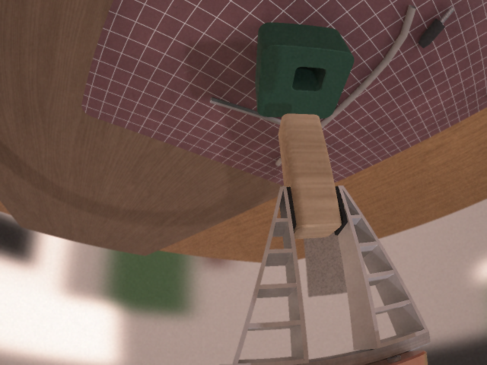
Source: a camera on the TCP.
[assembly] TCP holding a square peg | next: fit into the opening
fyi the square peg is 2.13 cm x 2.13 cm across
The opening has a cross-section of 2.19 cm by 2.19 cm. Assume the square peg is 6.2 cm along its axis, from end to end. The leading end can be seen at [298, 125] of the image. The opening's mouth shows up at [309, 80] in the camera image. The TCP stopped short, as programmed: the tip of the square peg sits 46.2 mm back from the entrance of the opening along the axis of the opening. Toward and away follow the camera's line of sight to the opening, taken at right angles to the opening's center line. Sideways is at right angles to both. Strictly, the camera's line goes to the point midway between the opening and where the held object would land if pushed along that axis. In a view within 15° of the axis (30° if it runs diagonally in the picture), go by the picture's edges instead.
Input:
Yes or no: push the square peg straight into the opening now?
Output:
No. Move the square peg 13.8 mm right and 9.3 mm farther from the camera. Then push it straight in.
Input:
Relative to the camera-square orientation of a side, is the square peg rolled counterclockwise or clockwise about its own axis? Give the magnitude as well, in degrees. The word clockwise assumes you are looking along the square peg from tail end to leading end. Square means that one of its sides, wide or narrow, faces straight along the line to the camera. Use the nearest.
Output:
18° clockwise
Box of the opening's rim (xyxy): [291, 67, 327, 92]
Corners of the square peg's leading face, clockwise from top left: [283, 113], [318, 114], [310, 136], [279, 135]
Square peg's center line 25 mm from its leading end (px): [304, 162]
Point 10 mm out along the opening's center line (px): [311, 89]
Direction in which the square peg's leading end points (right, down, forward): [-0.02, -0.89, 0.45]
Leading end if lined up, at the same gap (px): [323, 130]
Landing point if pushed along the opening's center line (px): [287, 74]
